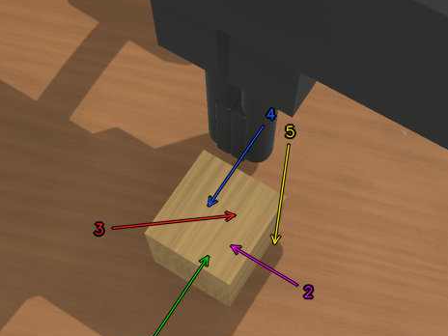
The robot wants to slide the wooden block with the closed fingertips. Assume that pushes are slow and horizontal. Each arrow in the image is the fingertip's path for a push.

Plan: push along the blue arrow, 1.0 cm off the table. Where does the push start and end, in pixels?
From (263, 125) to (208, 205)

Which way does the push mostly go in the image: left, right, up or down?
down

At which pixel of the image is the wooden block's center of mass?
(217, 230)

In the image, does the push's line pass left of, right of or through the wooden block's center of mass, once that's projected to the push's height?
Left of it

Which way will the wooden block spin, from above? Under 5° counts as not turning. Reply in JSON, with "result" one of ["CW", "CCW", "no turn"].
{"result": "CCW"}
